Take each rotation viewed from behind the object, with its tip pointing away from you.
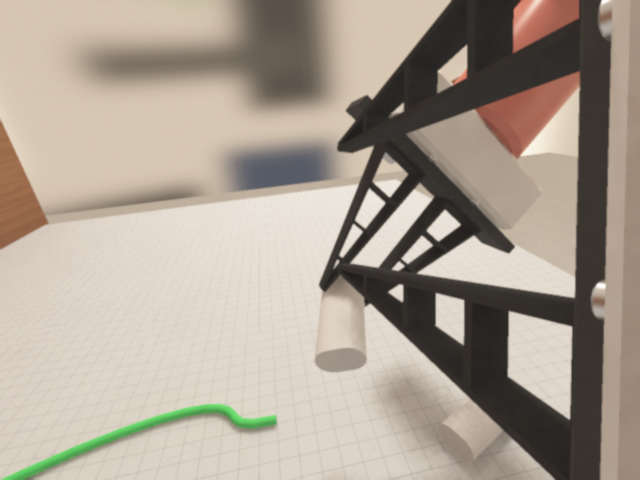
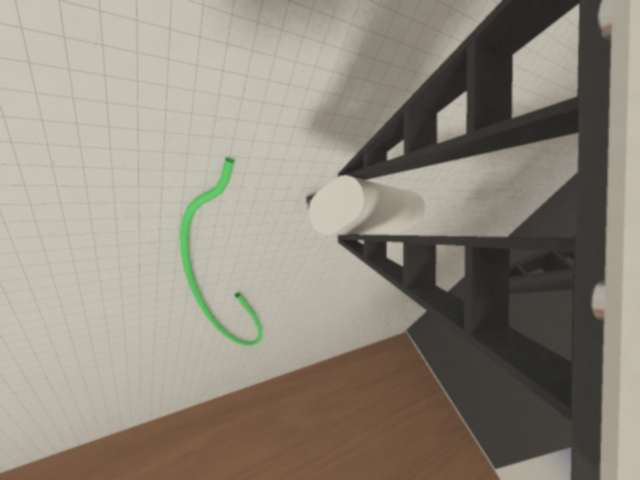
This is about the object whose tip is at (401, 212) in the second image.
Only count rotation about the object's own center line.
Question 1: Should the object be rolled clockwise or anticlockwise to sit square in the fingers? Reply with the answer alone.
Clockwise
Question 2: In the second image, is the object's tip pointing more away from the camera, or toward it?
Away
